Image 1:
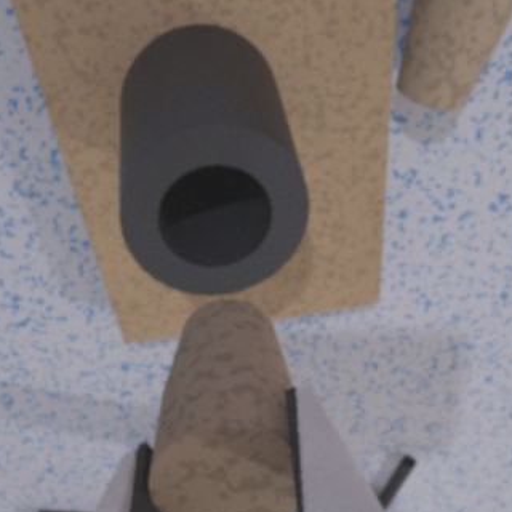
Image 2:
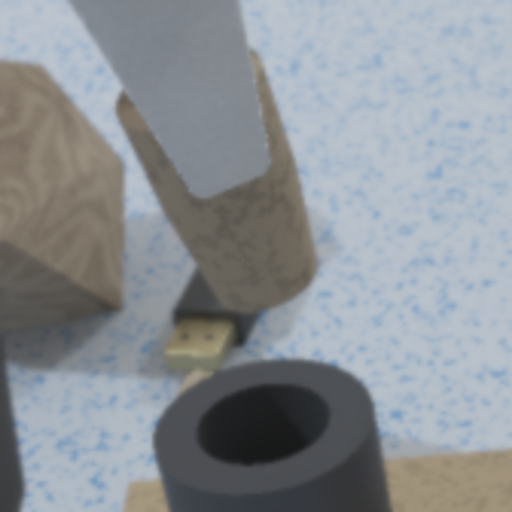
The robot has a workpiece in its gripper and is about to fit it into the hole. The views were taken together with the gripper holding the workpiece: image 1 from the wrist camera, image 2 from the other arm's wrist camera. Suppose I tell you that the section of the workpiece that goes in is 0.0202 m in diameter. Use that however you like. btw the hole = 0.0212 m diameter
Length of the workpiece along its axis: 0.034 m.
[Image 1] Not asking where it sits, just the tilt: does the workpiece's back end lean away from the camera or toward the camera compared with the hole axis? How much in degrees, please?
toward, 8°
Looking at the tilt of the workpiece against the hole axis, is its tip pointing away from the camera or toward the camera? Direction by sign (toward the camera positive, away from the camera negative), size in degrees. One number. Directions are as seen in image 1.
-8
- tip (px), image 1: (228, 340)
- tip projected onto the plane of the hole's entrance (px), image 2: (296, 423)
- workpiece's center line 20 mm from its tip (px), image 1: (229, 418)
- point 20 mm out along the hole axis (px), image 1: (224, 288)
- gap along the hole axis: 26.8 mm
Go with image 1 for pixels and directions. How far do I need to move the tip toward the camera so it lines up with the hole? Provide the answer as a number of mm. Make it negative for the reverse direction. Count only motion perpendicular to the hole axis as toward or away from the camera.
5.4
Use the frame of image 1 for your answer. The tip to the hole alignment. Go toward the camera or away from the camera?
toward
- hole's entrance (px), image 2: (263, 423)
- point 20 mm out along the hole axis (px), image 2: (240, 317)
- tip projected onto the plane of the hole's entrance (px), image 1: (215, 244)
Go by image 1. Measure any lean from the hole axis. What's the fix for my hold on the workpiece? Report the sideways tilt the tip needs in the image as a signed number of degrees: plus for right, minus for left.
-4°
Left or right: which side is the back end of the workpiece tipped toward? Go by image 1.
Left
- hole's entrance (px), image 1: (215, 219)
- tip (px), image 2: (267, 278)
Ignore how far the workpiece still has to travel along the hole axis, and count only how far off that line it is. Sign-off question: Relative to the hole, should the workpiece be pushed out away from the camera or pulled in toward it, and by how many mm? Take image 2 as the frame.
Out away from the camera, 1.8 mm
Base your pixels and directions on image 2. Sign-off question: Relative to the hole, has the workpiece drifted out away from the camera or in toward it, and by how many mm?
In toward the camera, 1.8 mm
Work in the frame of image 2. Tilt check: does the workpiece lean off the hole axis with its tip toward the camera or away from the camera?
away
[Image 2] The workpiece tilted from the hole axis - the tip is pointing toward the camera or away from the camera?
away
